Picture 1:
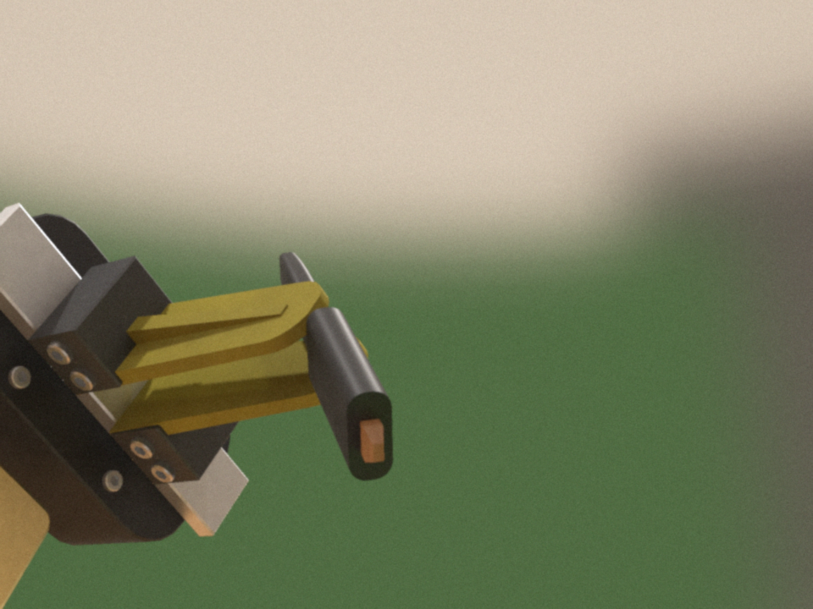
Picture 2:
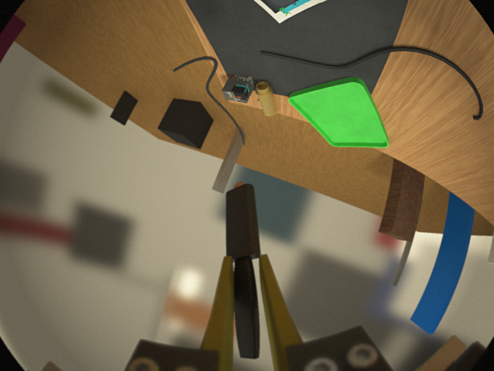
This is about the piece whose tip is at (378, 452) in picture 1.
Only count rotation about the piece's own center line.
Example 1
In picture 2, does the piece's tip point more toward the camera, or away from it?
away
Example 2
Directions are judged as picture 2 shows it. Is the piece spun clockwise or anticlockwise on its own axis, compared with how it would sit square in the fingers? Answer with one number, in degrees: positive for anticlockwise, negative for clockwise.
+31
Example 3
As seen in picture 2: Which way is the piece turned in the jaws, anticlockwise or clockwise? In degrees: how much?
anticlockwise, 31°
